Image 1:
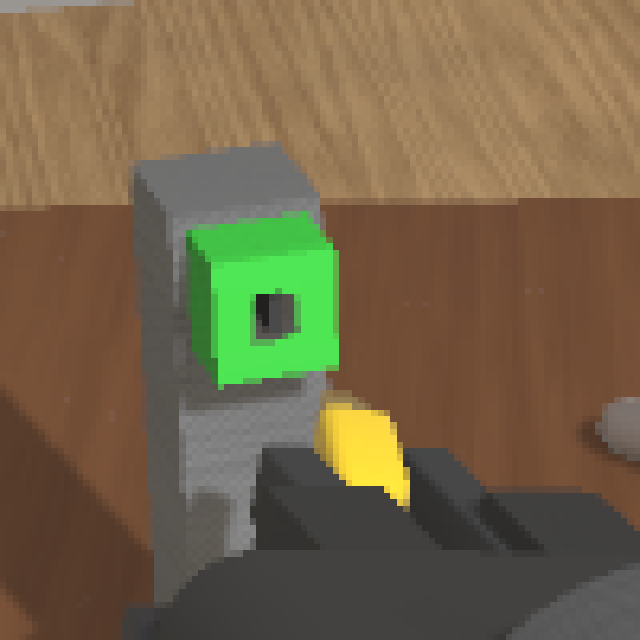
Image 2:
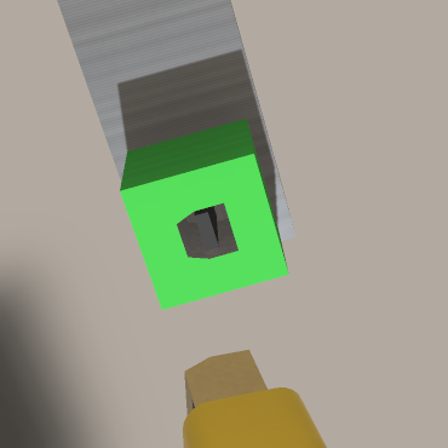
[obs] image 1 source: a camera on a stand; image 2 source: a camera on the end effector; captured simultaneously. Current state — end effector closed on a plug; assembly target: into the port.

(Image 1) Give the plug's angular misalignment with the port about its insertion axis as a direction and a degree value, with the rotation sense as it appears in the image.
clockwise 13.5 deg

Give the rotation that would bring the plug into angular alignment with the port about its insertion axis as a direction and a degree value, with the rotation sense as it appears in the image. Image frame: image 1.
anticlockwise 13.5 deg

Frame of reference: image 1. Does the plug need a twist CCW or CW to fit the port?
It needs a 13.5° twist CCW.

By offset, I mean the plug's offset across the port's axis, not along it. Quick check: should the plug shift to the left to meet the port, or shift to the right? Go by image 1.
It should shift to the right.

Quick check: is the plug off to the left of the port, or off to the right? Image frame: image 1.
It's off to the left.

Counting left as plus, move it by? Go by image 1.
-0.6 mm

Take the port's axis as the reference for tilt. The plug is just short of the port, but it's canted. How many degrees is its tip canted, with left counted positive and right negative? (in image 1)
-10.8°

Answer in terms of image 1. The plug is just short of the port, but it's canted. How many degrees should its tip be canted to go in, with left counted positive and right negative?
+10.8°

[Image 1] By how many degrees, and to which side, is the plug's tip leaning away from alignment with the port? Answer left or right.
10.8 degrees, right

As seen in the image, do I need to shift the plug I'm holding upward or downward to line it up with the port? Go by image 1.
upward
